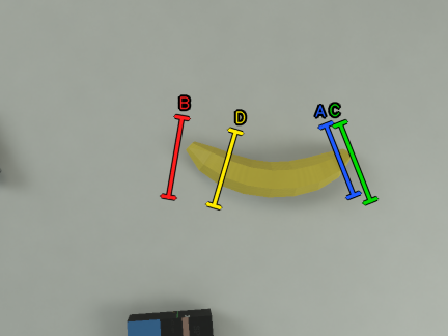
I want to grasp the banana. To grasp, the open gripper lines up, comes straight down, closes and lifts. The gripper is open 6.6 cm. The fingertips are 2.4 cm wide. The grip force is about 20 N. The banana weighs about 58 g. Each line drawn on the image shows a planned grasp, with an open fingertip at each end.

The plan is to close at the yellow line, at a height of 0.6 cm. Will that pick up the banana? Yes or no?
Yes
